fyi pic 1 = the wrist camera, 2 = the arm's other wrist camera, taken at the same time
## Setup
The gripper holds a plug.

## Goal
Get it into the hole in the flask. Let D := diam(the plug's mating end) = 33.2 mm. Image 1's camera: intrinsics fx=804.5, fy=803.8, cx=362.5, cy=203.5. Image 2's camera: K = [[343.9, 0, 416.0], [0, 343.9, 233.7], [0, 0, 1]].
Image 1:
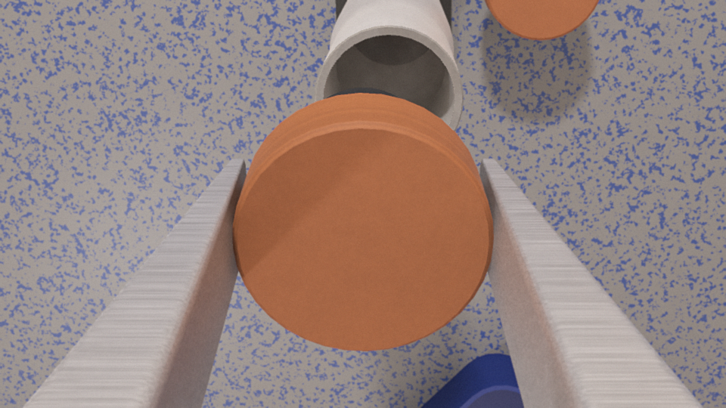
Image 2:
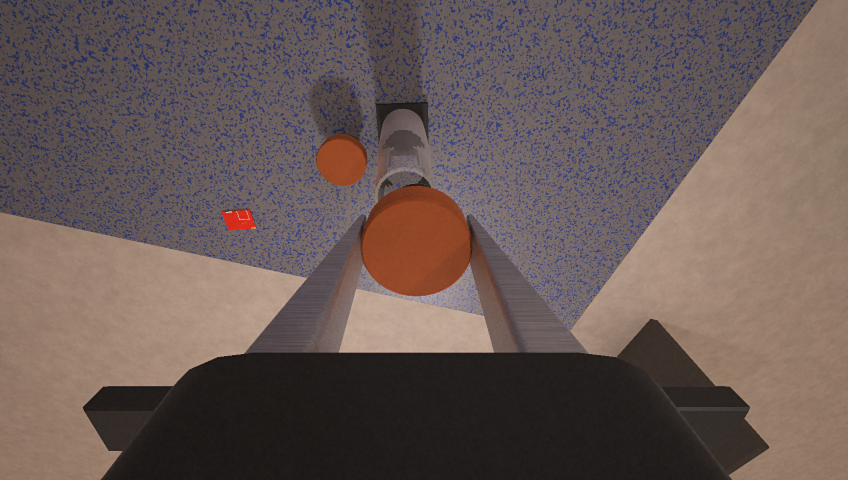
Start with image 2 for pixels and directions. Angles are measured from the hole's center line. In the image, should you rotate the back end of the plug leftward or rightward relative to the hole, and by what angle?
Rightward, 2°
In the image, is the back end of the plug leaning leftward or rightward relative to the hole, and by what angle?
Leftward, 2°
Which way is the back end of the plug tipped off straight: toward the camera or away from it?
The back end is tipped toward the camera.
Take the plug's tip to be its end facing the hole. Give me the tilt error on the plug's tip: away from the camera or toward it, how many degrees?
Away from the camera, 5°
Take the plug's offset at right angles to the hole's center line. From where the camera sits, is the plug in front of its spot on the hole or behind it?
in front
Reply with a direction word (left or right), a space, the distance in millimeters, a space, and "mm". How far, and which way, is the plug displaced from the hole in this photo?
right 6 mm
